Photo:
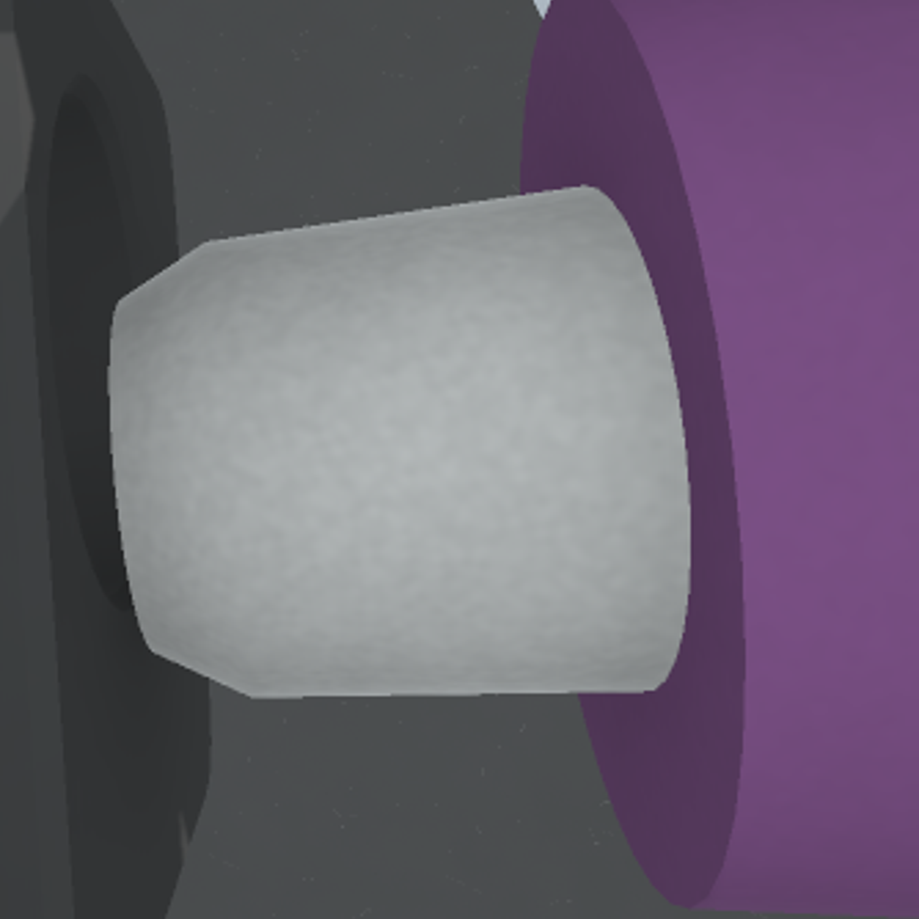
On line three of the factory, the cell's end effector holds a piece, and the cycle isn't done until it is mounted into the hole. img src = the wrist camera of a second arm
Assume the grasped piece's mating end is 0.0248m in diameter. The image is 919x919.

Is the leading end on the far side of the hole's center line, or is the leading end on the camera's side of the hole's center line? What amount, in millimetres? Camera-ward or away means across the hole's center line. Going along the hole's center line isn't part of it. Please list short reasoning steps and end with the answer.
Leading end at (143, 473), hole at (113, 344)
Gap along the axis ≈ 0.6 mm
Pushed straight in, it lands at (133, 474)
Its miss has a component of 10.0 px away from the camera
Scale that way ≈ 3.22 px/mm
Offset = 10.0 / 3.22 = 3.1 mm
Answer: 3.1 mm to the far side
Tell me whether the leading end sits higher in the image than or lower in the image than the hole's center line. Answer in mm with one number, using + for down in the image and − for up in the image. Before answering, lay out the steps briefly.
Leading end at (143, 473), hole at (113, 344)
Gap along the axis ≈ 0.6 mm
Pushed straight in, it lands at (133, 474)
Its miss has a component of 130.6 px down in the image
Scale that way ≈ 18.01 px/mm
Offset = 130.6 / 18.01 = 7.3 mm
Answer: 7.3
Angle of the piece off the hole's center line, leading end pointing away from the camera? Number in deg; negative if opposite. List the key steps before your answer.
If it were straight, the piece would be seen about 81° from end-on
It's seen about 82° from end-on
Its rear end leans 82 - 81 = 1° away from the camera, so its leading end points towards the camera
Answer: -1
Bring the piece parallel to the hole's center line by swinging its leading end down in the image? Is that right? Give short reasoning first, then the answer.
Leading end at (143, 473)
30 mm back along its center line: (774, 422)
If it were straight, that would be at (782, 441)
The difference has a component of 19.2 px up in the image
At about 21.1 px/mm, that's 19.2 / 21.1 = 0.9 mm
Its rear end leans asin(0.9 / 30) = 2° that way, so its leading end points down in the image
Answer: no
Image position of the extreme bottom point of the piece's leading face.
(160, 648)
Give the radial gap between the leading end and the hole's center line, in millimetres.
7.9
